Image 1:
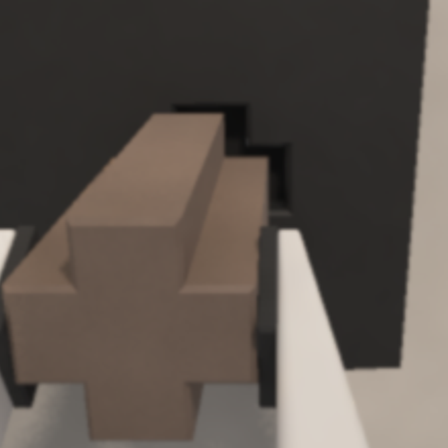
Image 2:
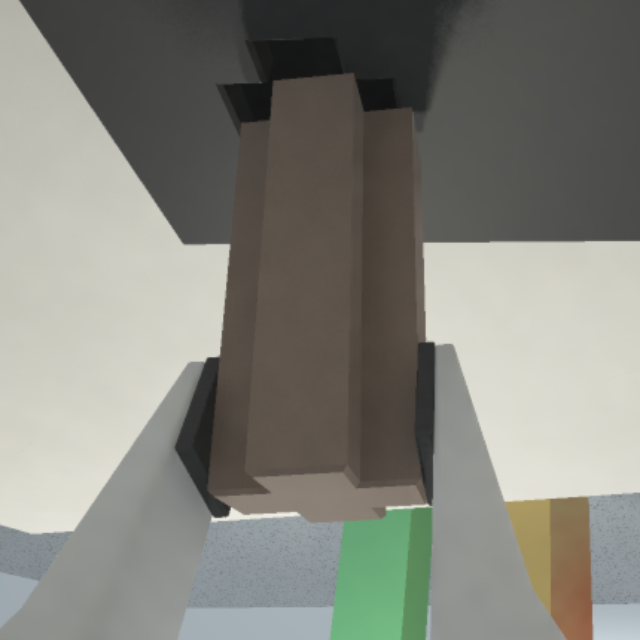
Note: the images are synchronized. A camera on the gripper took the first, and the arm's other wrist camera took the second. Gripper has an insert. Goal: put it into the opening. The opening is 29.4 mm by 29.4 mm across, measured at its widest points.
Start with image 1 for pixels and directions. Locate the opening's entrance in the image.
(213, 181)
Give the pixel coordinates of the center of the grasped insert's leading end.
(192, 189)
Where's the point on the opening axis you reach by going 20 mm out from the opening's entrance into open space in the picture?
(214, 218)
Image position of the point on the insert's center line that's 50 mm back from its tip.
(151, 290)
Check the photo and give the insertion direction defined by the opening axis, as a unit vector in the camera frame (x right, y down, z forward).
[-0.09, -0.44, 0.90]
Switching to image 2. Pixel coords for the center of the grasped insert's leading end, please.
(334, 139)
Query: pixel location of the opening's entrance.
(315, 116)
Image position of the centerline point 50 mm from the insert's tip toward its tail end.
(327, 405)
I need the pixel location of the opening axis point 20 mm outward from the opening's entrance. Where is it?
(299, 204)
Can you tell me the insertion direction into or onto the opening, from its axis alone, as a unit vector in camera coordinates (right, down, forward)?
[0.06, -0.91, 0.42]
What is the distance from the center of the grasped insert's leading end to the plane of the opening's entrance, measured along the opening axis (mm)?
5 mm
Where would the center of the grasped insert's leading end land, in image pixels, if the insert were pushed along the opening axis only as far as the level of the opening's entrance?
(338, 117)
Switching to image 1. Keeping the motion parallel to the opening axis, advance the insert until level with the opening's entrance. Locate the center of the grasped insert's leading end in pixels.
(192, 180)
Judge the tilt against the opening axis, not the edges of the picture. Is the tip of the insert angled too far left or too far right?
Too far right
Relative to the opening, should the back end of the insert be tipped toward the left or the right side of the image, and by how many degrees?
Toward the right side, 5 degrees
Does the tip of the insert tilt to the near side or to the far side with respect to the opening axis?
Far side
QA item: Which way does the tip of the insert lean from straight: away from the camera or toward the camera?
The tip leans 3° away from the camera.
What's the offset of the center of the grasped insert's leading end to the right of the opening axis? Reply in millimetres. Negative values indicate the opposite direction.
-4
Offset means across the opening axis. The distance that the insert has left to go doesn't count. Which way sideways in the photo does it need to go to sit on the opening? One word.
right
